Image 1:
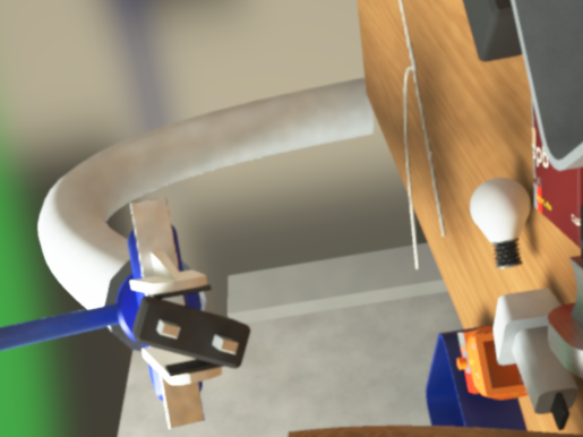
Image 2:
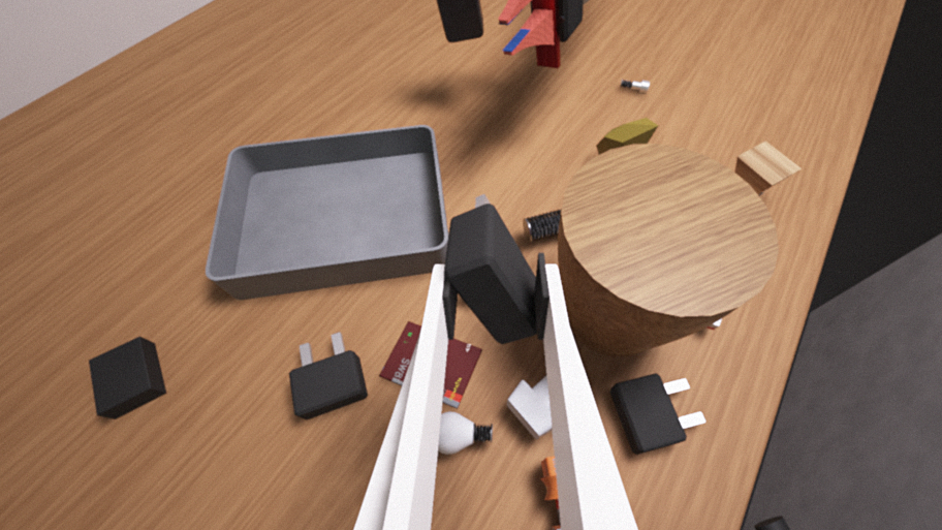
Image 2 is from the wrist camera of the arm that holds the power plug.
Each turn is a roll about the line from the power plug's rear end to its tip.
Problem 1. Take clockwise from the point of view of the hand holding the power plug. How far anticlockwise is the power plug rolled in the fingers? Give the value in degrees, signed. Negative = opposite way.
25.9
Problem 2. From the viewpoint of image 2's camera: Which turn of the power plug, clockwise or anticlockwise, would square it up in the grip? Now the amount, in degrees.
Clockwise, 25.9°
